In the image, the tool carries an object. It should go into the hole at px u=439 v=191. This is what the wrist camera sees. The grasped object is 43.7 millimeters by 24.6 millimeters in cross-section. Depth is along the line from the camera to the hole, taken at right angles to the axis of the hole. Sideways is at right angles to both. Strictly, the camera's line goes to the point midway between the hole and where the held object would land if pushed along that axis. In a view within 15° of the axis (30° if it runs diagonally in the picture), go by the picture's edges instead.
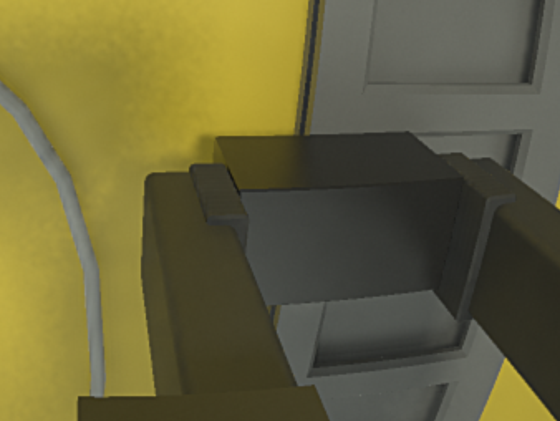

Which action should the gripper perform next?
Shift the object 0.0210 m right and 0.0272 m farther from the camera. Then slide it straight in.
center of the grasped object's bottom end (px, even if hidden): (309, 186)
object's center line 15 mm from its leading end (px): (331, 218)
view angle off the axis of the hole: 39 deg
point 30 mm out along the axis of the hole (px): (504, 252)
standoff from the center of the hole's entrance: 0.0018 m
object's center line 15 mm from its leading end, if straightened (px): (331, 218)
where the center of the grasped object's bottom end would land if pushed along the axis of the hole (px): (307, 183)
